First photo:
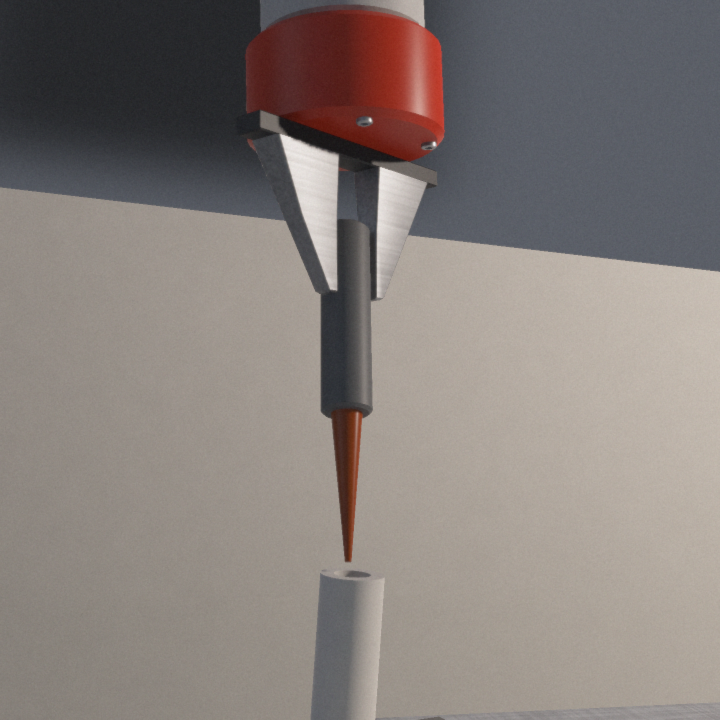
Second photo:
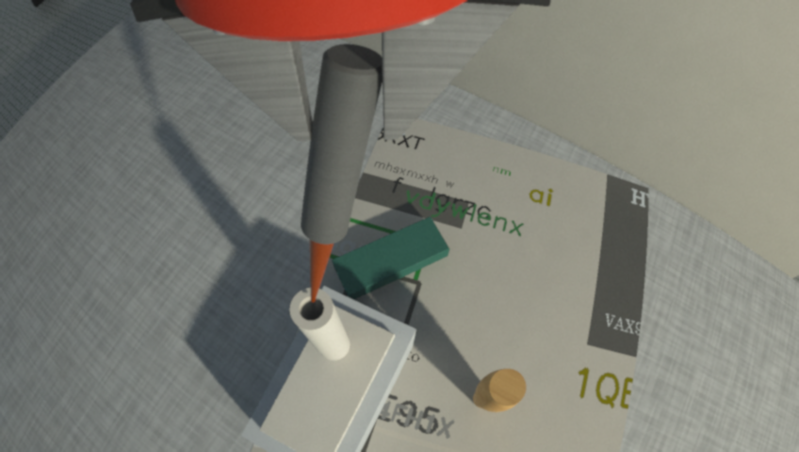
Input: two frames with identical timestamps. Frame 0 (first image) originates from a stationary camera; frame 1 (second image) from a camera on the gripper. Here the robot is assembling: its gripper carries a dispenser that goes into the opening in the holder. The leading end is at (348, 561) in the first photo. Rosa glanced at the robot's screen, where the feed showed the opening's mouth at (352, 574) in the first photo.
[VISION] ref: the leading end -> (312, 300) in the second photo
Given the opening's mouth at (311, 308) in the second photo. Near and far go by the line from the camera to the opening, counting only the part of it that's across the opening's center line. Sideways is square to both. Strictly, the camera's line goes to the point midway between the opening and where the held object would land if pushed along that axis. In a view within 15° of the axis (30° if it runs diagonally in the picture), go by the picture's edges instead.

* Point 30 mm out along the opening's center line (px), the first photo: (359, 470)
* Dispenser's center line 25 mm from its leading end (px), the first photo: (347, 478)
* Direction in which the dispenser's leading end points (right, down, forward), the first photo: [0.01, 0.93, -0.36]
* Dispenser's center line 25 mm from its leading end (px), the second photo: (318, 264)
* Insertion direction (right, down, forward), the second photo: [-0.01, 0.45, 0.89]
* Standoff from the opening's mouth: 2.9 mm
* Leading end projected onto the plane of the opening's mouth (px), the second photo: (314, 302)
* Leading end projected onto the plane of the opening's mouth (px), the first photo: (347, 572)
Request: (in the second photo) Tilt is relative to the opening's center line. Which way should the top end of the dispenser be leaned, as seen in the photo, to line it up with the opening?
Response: Left
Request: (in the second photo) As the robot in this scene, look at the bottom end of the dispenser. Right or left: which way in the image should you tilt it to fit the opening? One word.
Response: right
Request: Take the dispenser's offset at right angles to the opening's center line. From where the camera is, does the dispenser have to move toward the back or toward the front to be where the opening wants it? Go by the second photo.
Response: front
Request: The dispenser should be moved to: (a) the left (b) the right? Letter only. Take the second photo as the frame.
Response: a
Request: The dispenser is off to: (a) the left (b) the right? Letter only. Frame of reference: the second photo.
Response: b
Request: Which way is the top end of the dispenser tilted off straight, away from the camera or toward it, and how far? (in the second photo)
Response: Away from the camera, 7 degrees
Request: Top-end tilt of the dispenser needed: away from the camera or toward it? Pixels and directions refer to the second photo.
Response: The top end needs tilting 7° toward the camera.
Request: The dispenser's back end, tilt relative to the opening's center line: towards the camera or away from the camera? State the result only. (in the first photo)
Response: Away
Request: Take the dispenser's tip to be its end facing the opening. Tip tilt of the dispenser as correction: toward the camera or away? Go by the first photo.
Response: As correction, the tip should be tilted 20° away from the camera.
